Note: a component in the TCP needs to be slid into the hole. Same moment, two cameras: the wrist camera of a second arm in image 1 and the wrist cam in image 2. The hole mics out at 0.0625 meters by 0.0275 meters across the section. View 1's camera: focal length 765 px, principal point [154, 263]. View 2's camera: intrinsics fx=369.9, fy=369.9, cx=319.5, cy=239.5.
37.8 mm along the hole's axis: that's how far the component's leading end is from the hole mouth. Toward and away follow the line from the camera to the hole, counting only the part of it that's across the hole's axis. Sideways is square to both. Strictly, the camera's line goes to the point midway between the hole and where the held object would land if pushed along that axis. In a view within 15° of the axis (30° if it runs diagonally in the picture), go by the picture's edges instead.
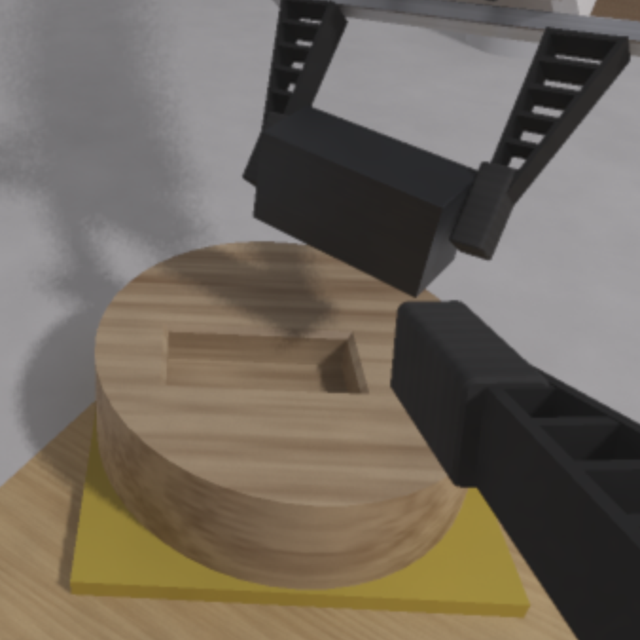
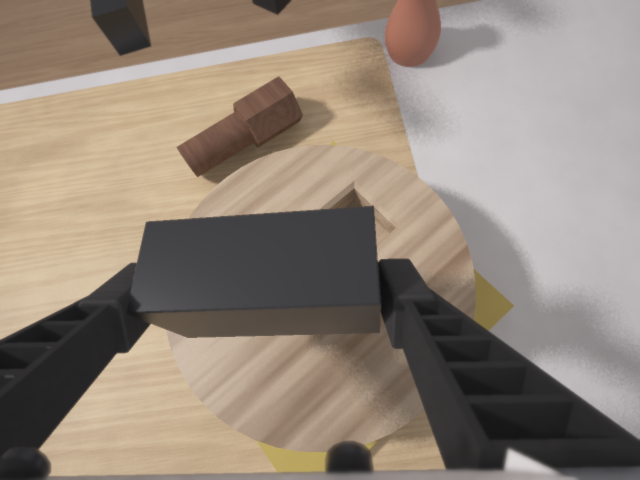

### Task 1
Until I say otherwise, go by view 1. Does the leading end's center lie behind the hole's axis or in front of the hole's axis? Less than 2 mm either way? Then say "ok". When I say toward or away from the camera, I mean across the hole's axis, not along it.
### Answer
behind
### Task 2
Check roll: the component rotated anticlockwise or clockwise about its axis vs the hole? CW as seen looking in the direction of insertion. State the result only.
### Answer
clockwise
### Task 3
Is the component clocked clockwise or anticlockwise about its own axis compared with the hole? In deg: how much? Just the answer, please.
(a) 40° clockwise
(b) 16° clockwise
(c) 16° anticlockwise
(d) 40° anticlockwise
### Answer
a
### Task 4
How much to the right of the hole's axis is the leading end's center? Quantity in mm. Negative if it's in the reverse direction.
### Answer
22.2
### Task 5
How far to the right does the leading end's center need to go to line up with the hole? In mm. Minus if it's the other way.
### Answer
-22.2
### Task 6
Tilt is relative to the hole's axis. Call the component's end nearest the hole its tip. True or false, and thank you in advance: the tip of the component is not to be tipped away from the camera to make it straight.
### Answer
True
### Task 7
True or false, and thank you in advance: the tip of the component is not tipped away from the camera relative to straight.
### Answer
False
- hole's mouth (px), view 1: [260, 357]
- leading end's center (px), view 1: [349, 239]
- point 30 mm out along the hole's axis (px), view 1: [270, 283]
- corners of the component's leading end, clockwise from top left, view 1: [254, 218], [294, 189], [451, 261], [415, 298]
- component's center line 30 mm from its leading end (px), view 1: [366, 158]
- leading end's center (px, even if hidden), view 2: [282, 296]
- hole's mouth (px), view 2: [322, 249]
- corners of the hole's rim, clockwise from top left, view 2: [248, 273], [354, 186], [396, 226], [287, 320]
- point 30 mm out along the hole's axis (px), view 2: [315, 222]
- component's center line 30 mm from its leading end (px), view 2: [254, 262]
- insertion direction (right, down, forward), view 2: [0.09, 0.36, 0.93]
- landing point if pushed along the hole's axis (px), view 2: [299, 315]
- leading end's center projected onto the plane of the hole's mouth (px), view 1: [332, 330]
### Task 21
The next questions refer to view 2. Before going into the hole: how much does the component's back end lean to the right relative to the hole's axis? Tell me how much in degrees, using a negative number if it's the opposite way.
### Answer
-1
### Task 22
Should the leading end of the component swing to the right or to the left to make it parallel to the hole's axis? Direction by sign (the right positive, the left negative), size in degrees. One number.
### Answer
-1
